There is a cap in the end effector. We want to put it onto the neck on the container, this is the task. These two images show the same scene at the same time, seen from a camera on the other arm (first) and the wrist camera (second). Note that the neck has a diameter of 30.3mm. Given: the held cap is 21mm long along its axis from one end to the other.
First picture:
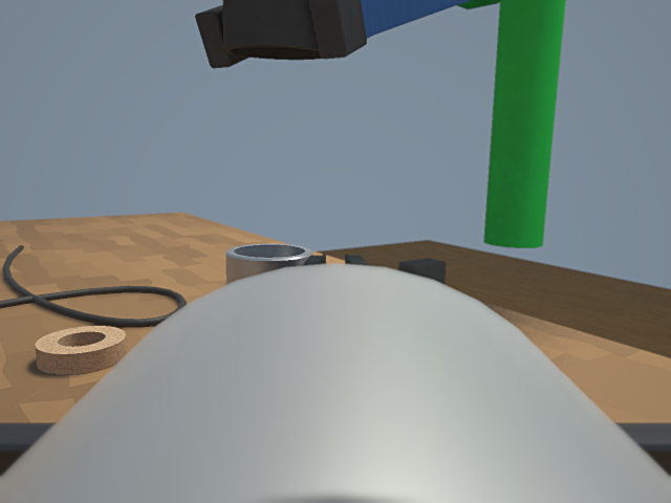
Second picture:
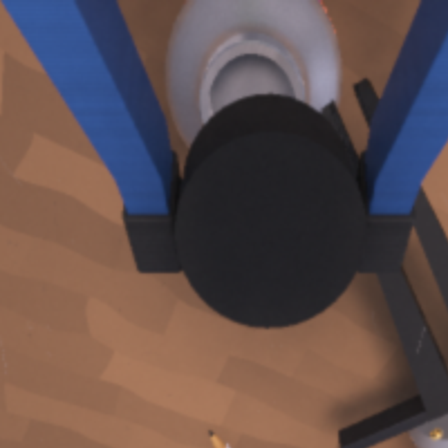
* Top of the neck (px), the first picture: [269, 250]
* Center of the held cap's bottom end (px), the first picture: [279, 53]
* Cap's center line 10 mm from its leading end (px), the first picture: [279, 20]
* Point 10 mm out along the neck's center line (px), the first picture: [269, 222]
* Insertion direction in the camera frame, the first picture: [-0.02, 0.98, 0.18]
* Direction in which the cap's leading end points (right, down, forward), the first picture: [-0.03, 0.97, 0.23]
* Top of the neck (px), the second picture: [252, 109]
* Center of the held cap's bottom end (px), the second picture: [267, 195]
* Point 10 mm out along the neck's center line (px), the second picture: [251, 119]
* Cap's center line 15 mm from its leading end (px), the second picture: [269, 227]
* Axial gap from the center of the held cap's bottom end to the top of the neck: 0.0655 m
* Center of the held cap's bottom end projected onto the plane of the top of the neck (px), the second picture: [267, 110]
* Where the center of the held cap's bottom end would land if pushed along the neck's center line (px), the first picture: [279, 252]

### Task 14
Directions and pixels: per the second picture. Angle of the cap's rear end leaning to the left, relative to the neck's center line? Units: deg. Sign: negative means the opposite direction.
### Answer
-2

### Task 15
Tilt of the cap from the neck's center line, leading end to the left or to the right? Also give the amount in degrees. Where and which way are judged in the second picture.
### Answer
Left, 2°

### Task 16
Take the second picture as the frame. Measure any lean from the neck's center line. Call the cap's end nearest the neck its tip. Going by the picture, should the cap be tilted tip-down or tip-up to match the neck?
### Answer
tip-down
